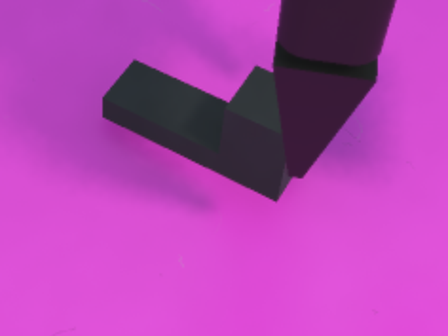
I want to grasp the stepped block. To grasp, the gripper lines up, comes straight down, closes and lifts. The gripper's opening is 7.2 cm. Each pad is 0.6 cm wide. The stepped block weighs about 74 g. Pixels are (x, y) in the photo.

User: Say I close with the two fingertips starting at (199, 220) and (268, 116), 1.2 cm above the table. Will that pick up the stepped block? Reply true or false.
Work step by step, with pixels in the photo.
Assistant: Way in: clear.
The fingers overlap it by 3.8 cm from their tips.
Width at the pads: 3.1 cm
Once gripped, the pads press on it about 5° from head-on.
Weight: about 74 g
Center of mass: (229, 126), 1.2 cm horizontally from the middle of where it's gripped
The pads can hold that.
Answer: true
